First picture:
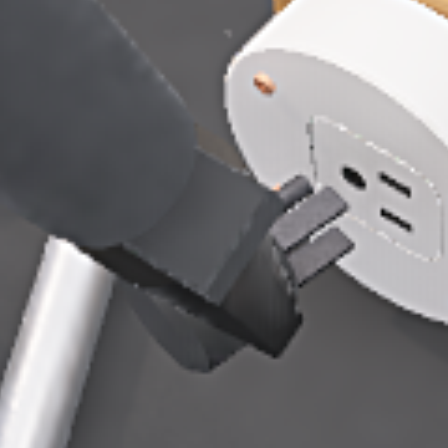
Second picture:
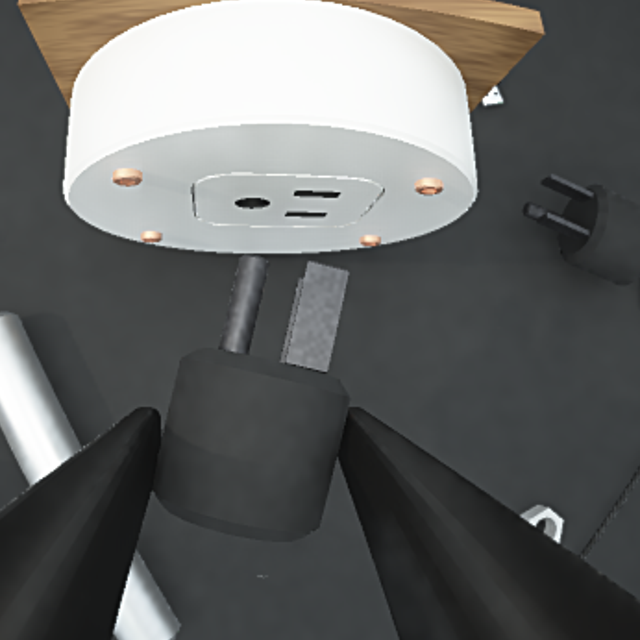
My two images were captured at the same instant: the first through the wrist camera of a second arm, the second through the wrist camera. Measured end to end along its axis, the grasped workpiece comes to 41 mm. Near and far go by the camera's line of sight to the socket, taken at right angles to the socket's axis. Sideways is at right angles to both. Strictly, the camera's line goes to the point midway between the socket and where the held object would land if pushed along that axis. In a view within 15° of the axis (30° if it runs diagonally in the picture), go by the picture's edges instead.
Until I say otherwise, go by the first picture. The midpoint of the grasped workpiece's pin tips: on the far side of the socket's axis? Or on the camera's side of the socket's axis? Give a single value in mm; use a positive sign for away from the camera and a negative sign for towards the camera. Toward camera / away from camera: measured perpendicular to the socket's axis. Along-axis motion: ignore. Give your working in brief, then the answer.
The first picture: tip at (325, 200), socket at (375, 191)
The second picture: tip at (291, 266), socket at (283, 204)
Let g be the gap along the axis, d the offset away from the first picture's camera, and s the offset to the right in the first picture
s ≈ -6.1 mm
In the first picture it looks 7.9 mm out along the axis: 0.89 g + 0.45 d + 0.01 s = 7.9
In the second picture it looks 1.0 mm across the axis (right is positive): -0.54 d + 0.84 s = 1.0
Solving: g = 14.7 mm, d = -11.3 mm
=> -11.3
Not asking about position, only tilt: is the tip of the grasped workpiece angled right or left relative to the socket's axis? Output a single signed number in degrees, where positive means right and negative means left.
12
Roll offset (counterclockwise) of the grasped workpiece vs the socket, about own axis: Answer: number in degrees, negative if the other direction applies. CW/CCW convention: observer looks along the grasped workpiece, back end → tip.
3
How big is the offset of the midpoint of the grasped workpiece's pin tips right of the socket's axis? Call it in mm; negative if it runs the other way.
-6.1
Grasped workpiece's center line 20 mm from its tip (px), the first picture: (244, 257)
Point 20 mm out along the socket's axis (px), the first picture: (316, 257)
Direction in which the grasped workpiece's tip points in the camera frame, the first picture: [0.75, -0.58, 0.32]
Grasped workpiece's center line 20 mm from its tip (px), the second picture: (263, 388)
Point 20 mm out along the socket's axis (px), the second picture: (285, 309)
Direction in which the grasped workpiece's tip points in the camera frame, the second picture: [0.23, -0.97, 0.03]
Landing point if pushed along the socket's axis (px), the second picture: (289, 179)
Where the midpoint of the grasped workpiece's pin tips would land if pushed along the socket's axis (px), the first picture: (371, 151)
